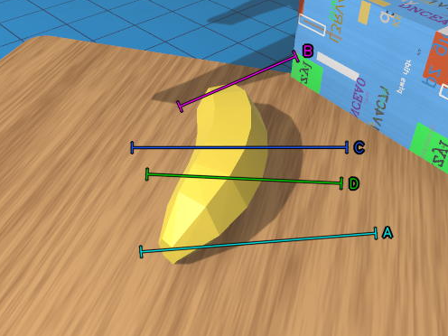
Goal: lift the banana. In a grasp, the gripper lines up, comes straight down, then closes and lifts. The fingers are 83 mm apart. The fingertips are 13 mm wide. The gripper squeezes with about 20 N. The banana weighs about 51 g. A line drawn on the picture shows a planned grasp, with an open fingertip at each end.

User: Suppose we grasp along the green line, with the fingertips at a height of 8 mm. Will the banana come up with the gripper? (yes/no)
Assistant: yes
